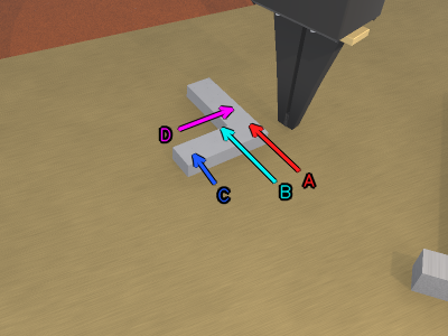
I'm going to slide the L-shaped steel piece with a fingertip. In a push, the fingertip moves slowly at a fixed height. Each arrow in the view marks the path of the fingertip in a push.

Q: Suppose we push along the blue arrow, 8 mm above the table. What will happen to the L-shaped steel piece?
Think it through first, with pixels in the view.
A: The push goes from (214, 182) to (194, 155).
In the view, it goes mostly up.
The center of mass is at (219, 126).
The push's line passes left of the center of mass.
Pushing up, left of the center of mass, turns it clockwise.
Answer: It slides, and turns clockwise by about 15° (seen from above).
